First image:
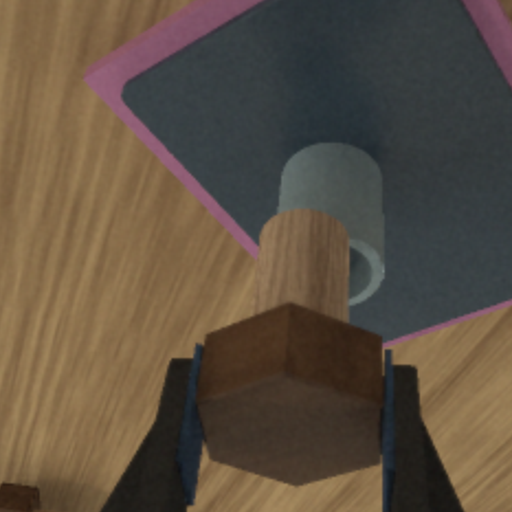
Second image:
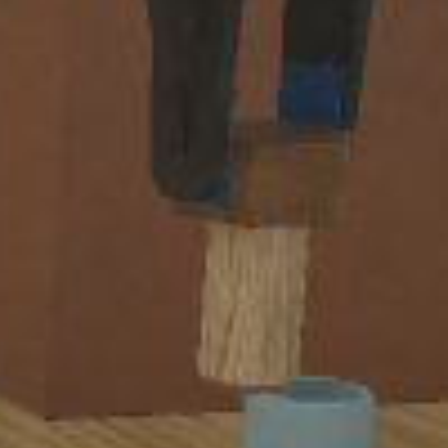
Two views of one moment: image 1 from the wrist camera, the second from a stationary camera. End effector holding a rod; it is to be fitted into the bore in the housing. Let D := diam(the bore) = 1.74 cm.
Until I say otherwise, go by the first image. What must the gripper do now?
Shift the rod 4.8 mm right and 9.9 mm farther from the camera. Then guide it straight in.
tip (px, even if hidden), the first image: [304, 236]
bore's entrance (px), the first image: [327, 273]
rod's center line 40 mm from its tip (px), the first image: [292, 417]
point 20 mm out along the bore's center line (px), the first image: [324, 354]
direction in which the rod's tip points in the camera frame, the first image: [0.08, -0.73, 0.68]
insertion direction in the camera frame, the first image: [0.08, -0.73, 0.68]
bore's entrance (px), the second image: [309, 390]
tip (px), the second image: [247, 381]
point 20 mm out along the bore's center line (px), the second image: [318, 275]
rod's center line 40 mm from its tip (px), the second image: [264, 151]
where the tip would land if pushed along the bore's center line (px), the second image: [247, 382]
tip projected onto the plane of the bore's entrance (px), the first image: [304, 236]

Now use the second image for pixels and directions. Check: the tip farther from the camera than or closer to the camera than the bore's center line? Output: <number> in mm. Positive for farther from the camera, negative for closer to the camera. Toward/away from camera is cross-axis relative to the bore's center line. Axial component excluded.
2.8

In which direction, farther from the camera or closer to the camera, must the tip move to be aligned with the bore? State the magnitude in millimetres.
closer, 2.8 mm
